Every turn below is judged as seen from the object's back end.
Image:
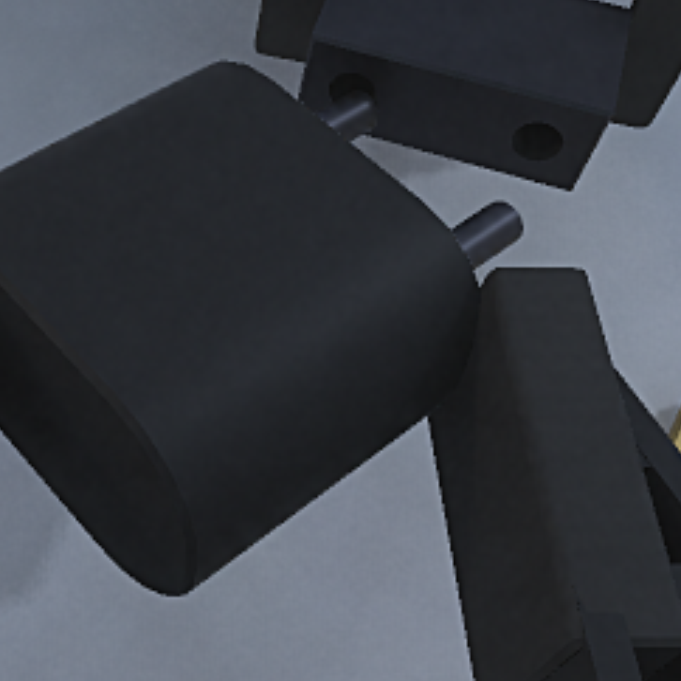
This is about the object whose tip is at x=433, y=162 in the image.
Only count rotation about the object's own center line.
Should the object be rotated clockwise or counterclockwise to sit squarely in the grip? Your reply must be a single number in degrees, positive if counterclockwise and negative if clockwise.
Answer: 2
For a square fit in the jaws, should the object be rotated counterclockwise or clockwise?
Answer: counterclockwise
